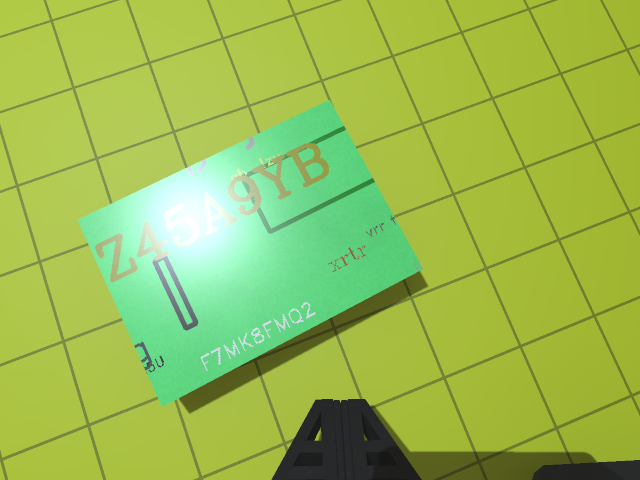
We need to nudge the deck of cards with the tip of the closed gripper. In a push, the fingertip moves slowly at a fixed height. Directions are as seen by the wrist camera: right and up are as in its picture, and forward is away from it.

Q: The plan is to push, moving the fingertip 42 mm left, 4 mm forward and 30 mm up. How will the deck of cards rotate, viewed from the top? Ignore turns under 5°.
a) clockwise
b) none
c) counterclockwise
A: a
